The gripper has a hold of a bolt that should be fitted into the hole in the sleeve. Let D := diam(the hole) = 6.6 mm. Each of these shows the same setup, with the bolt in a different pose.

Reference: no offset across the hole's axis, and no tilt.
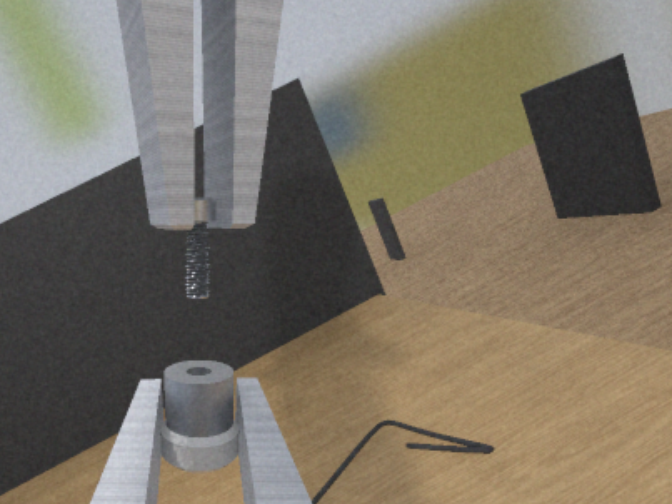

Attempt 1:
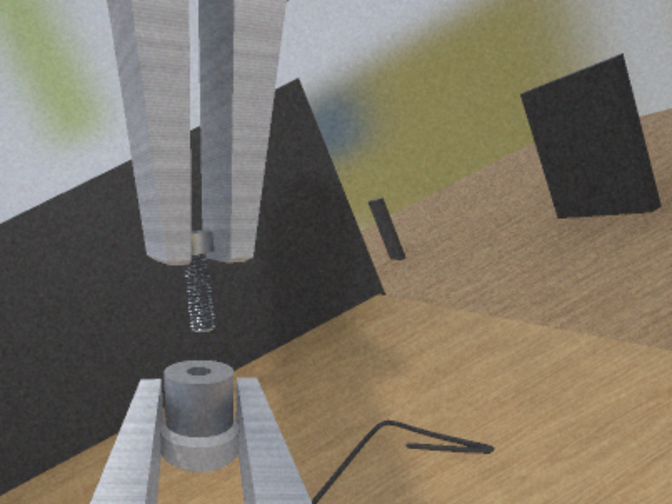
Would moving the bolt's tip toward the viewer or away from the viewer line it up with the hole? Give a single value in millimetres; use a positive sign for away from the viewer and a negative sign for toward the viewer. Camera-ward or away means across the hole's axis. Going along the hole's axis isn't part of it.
+4.2
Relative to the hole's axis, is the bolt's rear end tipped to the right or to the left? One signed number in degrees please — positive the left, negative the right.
+6
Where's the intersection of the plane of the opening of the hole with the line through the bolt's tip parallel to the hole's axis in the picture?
(203, 376)

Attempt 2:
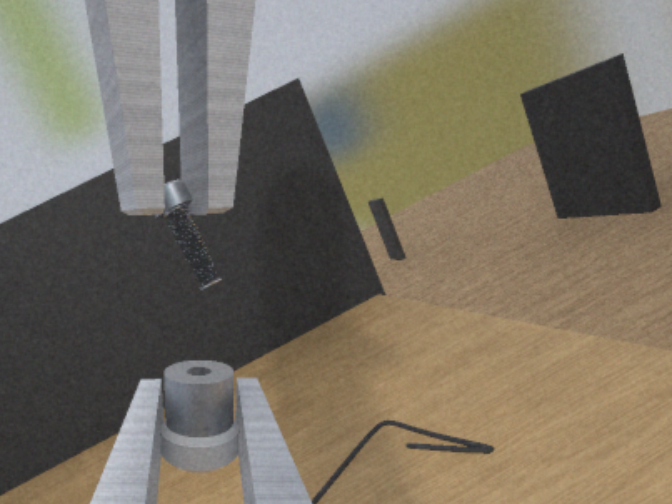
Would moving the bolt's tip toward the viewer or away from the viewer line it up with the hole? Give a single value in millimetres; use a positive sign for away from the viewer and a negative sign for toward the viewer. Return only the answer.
+10.1
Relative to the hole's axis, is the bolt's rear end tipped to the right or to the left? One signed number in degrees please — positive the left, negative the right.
+26
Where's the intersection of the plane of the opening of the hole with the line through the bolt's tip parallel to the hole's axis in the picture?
(211, 385)

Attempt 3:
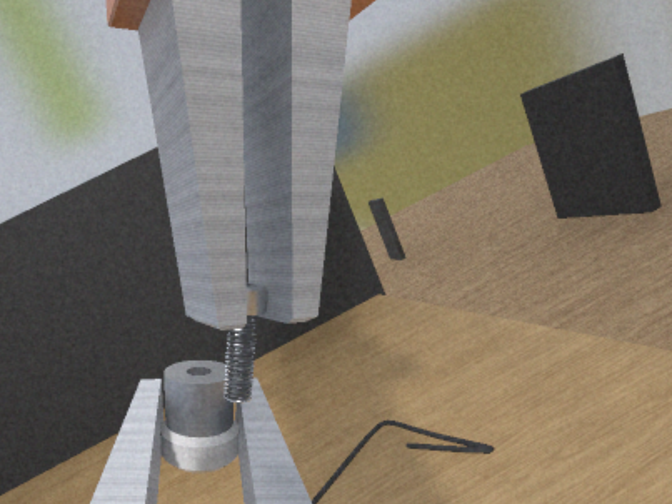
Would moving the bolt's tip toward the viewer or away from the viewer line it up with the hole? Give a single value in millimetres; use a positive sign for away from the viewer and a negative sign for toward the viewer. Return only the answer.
+22.5
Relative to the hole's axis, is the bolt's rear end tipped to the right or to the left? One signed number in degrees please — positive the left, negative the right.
-3
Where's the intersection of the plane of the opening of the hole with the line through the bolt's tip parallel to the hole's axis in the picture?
(237, 408)

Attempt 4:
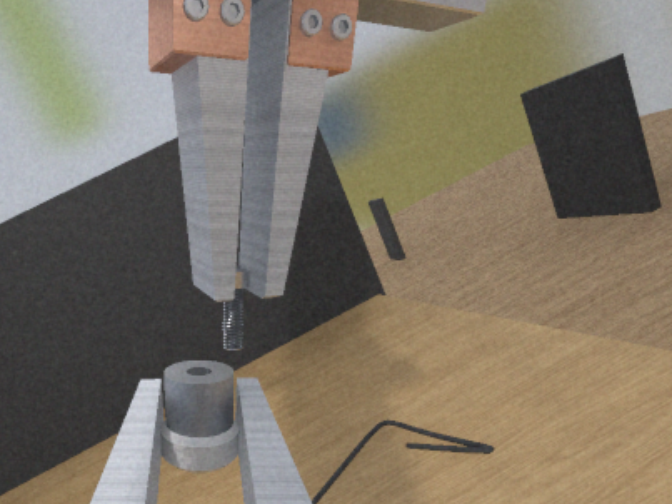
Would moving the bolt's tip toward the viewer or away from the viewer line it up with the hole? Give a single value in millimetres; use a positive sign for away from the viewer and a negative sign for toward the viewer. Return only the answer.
-17.3
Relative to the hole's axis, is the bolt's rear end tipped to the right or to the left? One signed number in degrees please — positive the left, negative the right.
0
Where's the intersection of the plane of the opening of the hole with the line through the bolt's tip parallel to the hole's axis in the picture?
(232, 351)

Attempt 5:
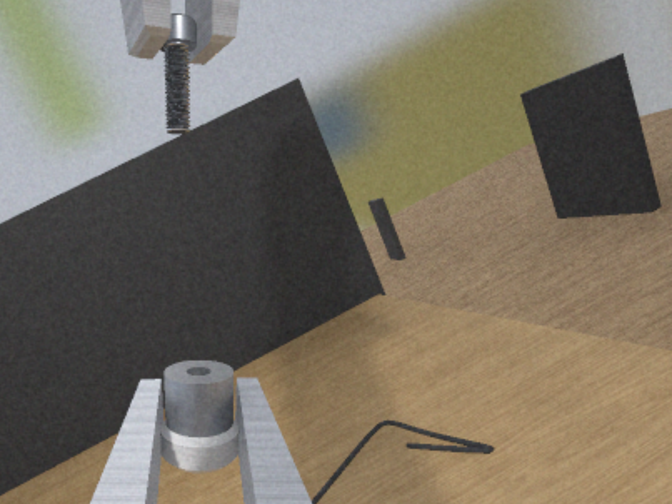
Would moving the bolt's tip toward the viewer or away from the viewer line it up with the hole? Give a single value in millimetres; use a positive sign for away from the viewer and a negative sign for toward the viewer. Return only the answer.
-3.6
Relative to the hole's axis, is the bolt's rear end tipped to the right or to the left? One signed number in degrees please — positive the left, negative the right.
0
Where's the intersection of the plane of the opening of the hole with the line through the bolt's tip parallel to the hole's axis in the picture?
(183, 366)

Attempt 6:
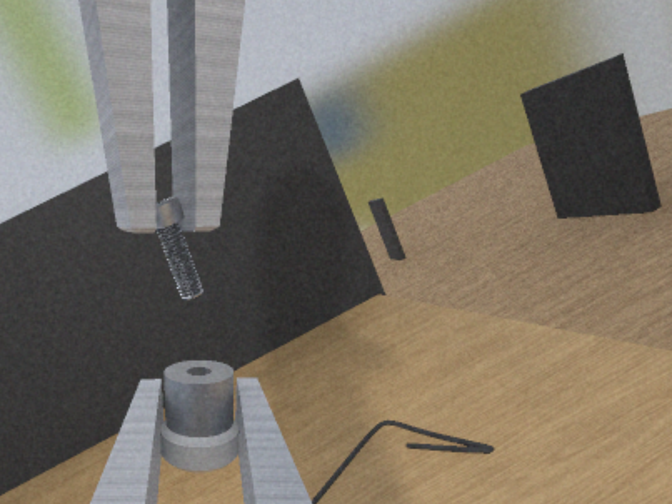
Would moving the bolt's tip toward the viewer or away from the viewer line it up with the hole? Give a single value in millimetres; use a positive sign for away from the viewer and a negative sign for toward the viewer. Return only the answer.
+0.6
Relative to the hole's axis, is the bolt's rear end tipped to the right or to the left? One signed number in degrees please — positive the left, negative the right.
+18
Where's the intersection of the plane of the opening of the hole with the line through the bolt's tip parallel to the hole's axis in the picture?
(193, 372)

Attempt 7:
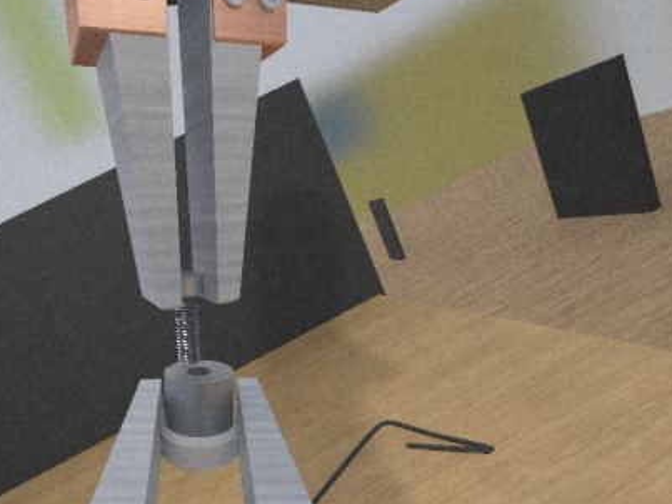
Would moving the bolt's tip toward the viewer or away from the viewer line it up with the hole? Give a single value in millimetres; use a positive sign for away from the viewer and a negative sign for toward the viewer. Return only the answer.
-3.0
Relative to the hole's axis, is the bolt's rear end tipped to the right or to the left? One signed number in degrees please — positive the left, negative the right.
+2
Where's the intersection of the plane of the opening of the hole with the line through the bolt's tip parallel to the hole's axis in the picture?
(189, 367)
